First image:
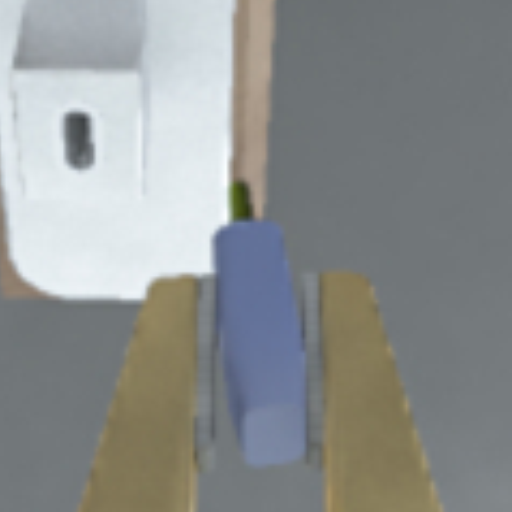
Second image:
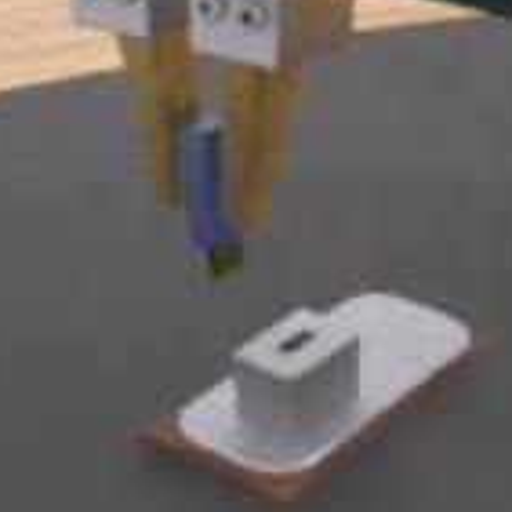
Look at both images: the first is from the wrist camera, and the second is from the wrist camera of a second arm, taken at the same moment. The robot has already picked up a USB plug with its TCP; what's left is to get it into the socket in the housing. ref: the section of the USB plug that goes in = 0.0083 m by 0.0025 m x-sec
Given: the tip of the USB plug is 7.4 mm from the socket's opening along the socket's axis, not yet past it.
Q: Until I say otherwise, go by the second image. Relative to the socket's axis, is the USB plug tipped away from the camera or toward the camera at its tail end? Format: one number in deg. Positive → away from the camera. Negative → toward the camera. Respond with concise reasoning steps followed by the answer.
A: If it were straight, the USB plug would be seen about 61° from end-on
It's seen about 66° from end-on
Its tail end leans 66 - 61 = 5° away from the camera, so its tip points toward the camera
Answer: 5
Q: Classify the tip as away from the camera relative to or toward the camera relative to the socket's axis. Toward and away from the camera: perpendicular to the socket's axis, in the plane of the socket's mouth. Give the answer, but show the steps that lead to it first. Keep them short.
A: The second image: tip at (227, 270), socket at (297, 341)
The first image: tip at (238, 206), socket at (78, 140)
Let g be the gap along the axis, d the offset away from the second image's camera, and s the offset to the right in the second image
s ≈ -11.8 mm
In the second image it looks 13.0 mm out along the axis: 0.85 g + 0.53 d + 0.01 s = 13.0
In the first image it looks 17.6 mm across the axis (right is positive): 0.76 d - 0.64 s = 17.6
Solving: g = 7.2 mm, d = 13.2 mm
Answer: Away
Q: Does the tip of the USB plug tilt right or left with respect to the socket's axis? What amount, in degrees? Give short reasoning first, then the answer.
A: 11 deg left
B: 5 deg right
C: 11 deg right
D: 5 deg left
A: Tip at (227, 270)
20 mm back along its center line: (212, 167)
If it were straight, that would be at (223, 170)
The difference has a component of 11.2 px left
At about 5.83 px/mm, that's 11.2 / 5.83 = 1.9 mm
Its tail end leans asin(1.9 / 20) = 5° that way, so its tip points right
Answer: B
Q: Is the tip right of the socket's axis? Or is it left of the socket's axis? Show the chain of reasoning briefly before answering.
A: Tip at (227, 270), socket at (297, 341)
Gap along the axis ≈ 7.4 mm
Pushed straight in, it lands at (229, 305)
Its miss has a component of 66.4 px left
Scale that way ≈ 5.64 px/mm
Offset = 66.4 / 5.64 = 11.8 mm
Answer: Left
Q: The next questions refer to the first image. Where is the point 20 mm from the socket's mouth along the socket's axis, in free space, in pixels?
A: (57, 285)
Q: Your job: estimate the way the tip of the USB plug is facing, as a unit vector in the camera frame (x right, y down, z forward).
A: [-0.17, -0.60, 0.79]
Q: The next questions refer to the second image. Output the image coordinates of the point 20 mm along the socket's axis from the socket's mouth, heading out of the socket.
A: (295, 240)
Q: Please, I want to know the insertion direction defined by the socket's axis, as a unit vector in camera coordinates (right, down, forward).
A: [0.01, 0.73, 0.68]
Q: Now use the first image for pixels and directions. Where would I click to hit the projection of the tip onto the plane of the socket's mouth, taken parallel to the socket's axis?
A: (238, 156)
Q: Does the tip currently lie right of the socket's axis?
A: Yes
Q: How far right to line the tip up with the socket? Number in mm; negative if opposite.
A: -17.6
